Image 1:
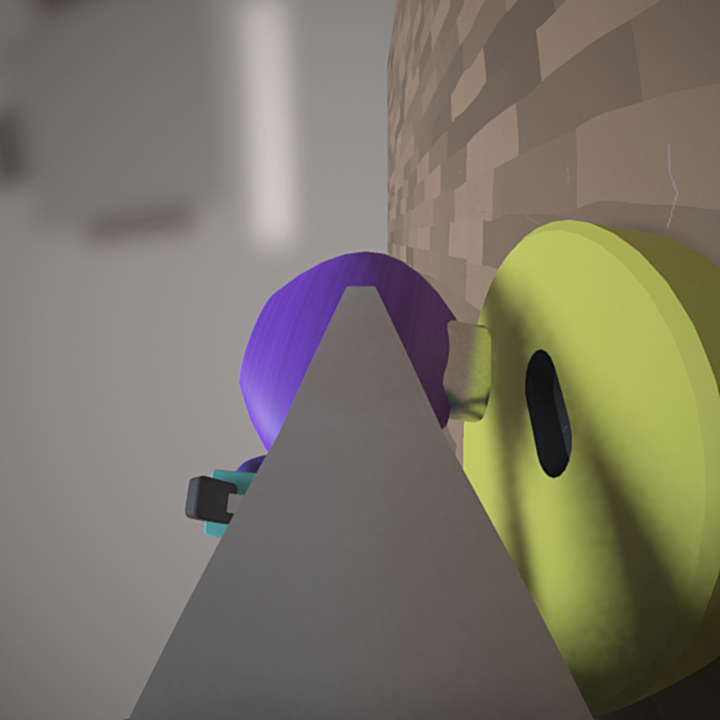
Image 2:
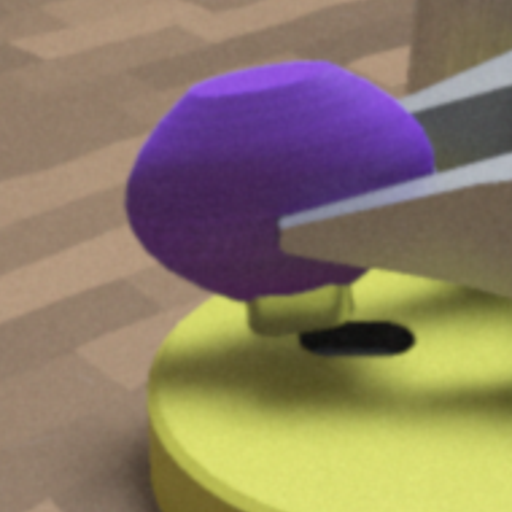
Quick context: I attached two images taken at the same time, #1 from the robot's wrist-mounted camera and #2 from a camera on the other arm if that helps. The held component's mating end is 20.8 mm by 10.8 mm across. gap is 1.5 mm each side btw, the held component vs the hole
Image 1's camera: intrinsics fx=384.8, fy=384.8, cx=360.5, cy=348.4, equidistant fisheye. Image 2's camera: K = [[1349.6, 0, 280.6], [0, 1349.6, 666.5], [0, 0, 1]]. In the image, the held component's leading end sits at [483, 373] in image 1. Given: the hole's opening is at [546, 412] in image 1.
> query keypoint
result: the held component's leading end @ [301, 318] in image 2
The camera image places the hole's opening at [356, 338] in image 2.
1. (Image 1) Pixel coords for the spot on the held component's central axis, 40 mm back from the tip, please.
[286, 341]
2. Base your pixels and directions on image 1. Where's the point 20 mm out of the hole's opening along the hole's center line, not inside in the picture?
[436, 416]
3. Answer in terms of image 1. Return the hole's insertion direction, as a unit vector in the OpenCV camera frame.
[1.00, 0.00, 0.00]
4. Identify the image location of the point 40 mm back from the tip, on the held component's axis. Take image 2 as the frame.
[265, 113]
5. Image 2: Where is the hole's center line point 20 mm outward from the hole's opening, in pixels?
[364, 245]
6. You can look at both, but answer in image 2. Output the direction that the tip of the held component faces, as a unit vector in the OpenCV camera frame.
[0.16, 0.69, 0.71]
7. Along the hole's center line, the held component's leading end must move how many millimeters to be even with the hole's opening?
8.2 mm
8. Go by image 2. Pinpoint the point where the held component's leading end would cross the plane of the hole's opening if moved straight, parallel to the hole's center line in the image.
[299, 355]
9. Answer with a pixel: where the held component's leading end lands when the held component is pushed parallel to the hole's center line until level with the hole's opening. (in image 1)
[521, 372]
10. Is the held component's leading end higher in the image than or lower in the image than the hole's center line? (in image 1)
Higher
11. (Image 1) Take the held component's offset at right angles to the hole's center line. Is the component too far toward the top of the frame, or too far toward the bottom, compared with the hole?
Too far toward the top
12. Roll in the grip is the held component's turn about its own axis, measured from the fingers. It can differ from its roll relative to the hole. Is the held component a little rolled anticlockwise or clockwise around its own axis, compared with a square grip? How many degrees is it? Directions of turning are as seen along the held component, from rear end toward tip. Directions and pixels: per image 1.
Clockwise, 9.1°
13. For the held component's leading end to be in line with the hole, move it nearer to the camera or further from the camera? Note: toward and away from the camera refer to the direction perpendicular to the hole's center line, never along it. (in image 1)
Nearer
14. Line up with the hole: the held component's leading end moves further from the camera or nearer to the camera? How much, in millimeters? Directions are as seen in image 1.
Nearer, 10.8 mm
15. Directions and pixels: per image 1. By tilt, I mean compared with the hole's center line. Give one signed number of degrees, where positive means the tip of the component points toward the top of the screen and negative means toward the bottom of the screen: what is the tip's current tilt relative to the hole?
-9.6
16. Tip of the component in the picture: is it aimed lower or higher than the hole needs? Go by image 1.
lower
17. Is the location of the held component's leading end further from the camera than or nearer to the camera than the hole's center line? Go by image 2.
Nearer
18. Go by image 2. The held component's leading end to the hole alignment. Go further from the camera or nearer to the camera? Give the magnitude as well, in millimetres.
Further, 7.2 mm
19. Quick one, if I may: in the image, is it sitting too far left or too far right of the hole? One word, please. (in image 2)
left
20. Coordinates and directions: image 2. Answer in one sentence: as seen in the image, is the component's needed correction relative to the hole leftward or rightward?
Its needed correction is rightward.
